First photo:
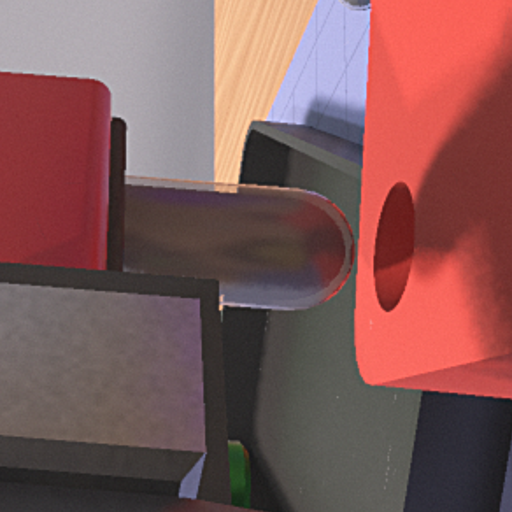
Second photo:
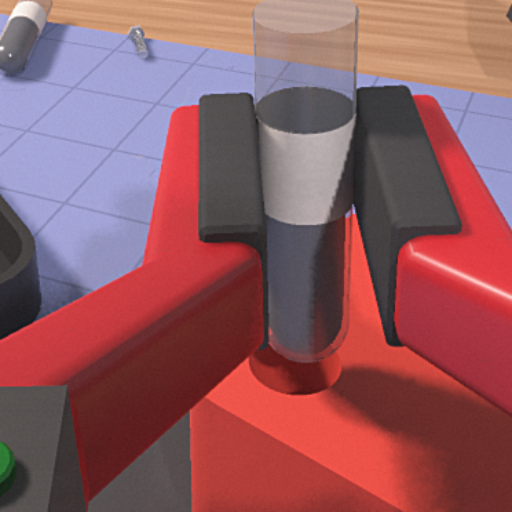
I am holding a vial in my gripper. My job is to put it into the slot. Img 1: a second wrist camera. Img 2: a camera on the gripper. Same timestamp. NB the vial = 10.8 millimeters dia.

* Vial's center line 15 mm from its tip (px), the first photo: (182, 240)
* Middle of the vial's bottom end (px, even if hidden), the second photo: (304, 350)
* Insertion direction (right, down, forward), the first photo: [0.99, 0.10, 0.02]
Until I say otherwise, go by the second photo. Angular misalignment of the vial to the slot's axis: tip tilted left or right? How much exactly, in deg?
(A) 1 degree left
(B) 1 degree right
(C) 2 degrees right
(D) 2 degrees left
C
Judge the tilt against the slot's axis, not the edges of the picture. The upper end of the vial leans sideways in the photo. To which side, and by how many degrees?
Left, 2°
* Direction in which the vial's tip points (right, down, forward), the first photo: [1.00, 0.08, -0.01]
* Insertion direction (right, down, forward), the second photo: [0.05, 0.86, 0.51]
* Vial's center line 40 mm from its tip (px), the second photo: (305, 59)
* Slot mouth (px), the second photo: (294, 362)
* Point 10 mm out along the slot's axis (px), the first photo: (283, 235)
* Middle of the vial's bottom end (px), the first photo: (352, 254)
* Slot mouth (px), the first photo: (393, 246)
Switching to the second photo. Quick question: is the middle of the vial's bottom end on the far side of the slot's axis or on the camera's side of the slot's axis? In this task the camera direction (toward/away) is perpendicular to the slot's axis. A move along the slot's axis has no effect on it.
Camera's side
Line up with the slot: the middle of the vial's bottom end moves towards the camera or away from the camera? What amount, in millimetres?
Away, 2.5 mm
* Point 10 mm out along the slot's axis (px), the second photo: (297, 301)
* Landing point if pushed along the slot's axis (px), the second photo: (303, 376)
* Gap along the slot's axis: 4.3 mm
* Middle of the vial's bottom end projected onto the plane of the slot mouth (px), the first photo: (400, 259)
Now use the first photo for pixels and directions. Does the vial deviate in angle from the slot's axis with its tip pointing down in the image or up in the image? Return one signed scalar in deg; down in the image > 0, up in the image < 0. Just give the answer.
-1
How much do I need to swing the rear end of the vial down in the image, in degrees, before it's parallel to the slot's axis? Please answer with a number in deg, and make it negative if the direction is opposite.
-1
